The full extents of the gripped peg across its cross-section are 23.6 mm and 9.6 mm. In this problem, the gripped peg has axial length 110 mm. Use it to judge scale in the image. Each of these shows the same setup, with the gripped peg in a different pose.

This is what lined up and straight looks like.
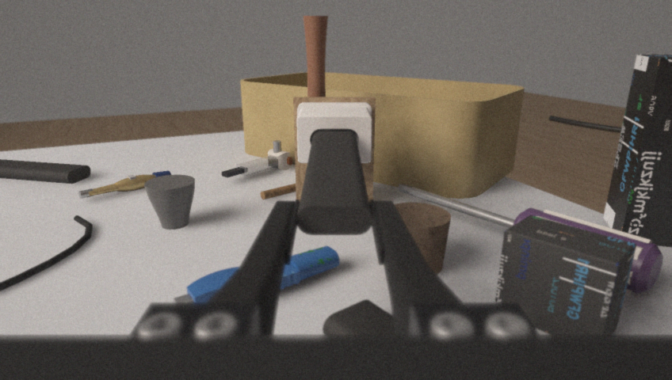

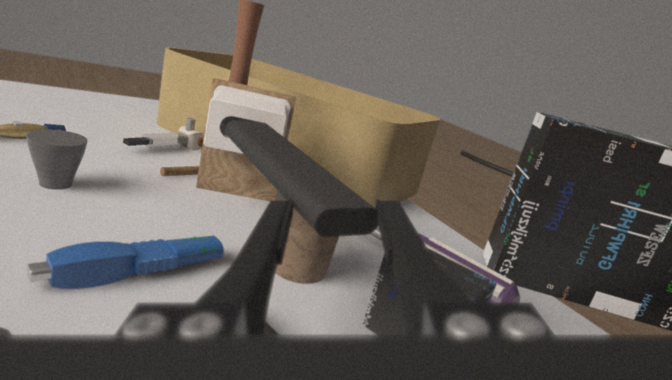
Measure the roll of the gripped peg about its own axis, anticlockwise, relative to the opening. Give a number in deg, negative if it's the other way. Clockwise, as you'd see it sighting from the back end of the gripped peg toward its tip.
+4

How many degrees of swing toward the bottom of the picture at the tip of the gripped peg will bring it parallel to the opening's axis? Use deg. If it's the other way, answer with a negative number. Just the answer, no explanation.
+4

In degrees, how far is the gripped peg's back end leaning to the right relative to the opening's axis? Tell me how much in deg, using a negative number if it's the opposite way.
+20
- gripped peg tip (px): x=248, y=130
